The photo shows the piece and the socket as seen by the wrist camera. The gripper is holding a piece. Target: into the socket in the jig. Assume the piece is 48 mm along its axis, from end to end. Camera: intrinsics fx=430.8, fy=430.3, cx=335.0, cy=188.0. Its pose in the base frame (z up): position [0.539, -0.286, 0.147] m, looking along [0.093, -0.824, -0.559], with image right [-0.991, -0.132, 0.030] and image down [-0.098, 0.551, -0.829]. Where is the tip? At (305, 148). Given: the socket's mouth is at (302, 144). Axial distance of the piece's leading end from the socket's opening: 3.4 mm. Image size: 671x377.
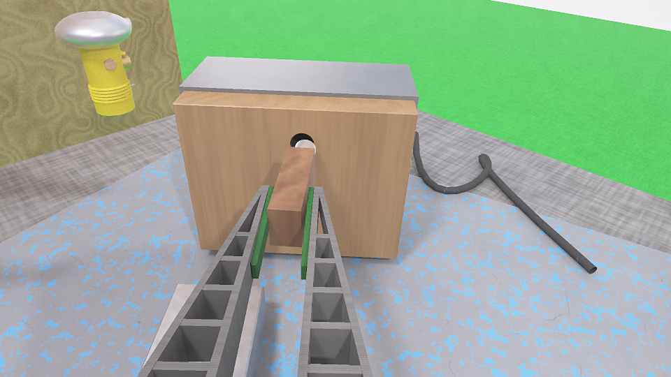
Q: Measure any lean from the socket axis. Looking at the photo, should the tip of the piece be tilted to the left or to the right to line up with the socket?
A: To the left.

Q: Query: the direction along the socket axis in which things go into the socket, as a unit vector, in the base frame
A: [0.09, -1.00, 0.00]

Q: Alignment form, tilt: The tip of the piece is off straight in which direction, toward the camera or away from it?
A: The tip is off straight by 2° toward the camera.

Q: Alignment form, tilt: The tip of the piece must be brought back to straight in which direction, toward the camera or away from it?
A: The tip must be brought back 2° away from the camera.

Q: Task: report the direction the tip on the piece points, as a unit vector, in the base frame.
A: [0.06, -1.00, 0.03]
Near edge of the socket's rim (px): (304, 134)
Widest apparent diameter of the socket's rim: 22 px
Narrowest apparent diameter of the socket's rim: 19 px
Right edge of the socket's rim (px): (312, 146)
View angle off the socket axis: 29 degrees
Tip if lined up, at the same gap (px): (301, 148)
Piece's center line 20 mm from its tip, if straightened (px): (300, 175)
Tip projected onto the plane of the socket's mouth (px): (306, 144)
